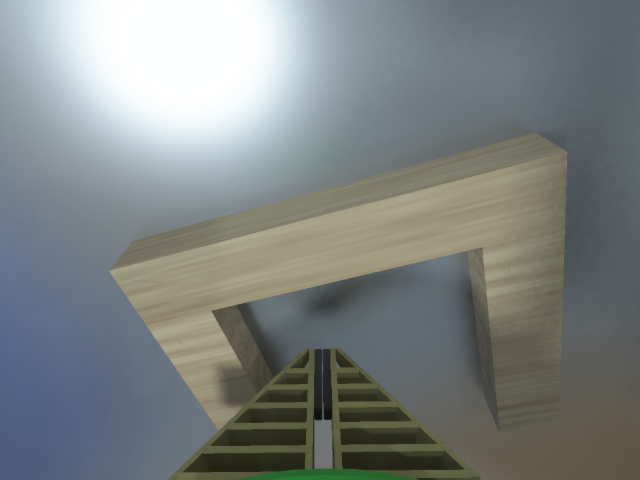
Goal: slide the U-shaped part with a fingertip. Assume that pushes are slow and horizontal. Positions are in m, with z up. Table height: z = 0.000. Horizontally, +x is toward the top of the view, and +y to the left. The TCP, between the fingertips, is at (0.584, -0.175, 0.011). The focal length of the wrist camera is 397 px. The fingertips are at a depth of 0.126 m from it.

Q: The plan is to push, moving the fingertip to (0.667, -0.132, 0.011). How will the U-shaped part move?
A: It slides, and turns clockwise by about 15° (seen from above).

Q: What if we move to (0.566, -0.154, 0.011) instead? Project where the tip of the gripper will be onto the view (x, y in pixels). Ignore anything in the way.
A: (258, 391)
